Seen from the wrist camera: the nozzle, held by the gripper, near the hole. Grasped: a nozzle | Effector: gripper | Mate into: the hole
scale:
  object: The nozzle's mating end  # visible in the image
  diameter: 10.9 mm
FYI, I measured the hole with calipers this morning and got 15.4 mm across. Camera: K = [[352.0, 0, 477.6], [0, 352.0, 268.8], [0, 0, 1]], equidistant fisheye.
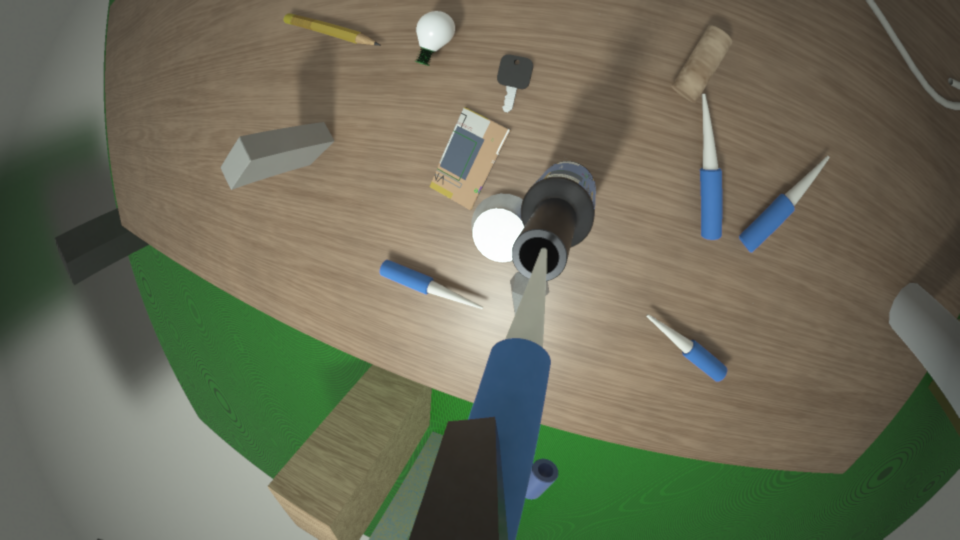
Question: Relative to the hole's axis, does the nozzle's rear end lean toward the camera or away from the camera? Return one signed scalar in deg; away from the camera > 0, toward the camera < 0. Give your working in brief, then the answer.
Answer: If it were straight, the nozzle would be seen about 23° from end-on
It's seen about 33° from end-on
Its rear end leans 33 - 23 = 10° away from the camera, so its tip points toward the camera
Answer: +10
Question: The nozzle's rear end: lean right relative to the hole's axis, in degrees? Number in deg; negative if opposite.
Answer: +6
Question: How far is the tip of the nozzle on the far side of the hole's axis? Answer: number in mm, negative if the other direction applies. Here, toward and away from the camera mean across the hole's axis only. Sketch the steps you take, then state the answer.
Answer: Tip at (543, 250), hole at (538, 256)
Gap along the axis ≈ 2.3 mm
Pushed straight in, it lands at (544, 248)
Its miss has a component of 9.6 px toward the camera
Scale that way ≈ 2.49 px/mm
Offset = 9.6 / 2.49 = 3.9 mm
Answer: -3.9
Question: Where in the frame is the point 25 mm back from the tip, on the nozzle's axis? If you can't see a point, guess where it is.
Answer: (534, 295)
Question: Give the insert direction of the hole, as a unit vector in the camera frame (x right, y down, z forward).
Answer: [0.32, -0.41, 0.85]
